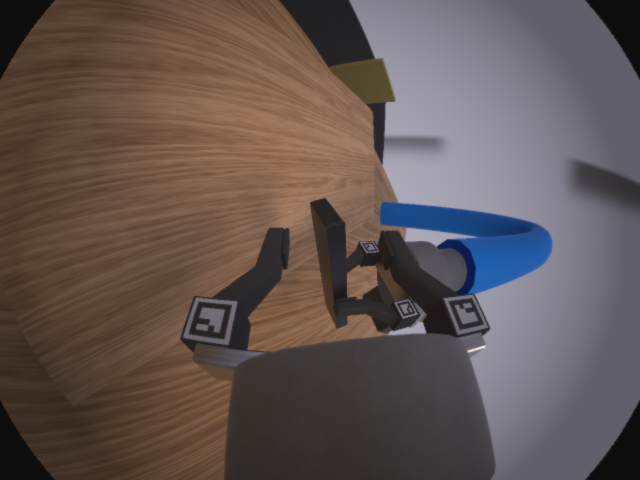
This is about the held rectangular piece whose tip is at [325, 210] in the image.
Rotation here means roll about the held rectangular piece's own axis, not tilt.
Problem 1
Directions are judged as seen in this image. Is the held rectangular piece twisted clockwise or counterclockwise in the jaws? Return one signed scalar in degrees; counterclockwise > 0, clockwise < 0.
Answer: +5
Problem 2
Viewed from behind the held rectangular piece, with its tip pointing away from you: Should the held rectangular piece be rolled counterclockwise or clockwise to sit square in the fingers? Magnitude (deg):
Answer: Counterclockwise, 5 deg
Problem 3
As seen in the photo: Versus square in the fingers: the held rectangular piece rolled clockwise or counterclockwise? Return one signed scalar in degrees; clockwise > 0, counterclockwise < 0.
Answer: -5
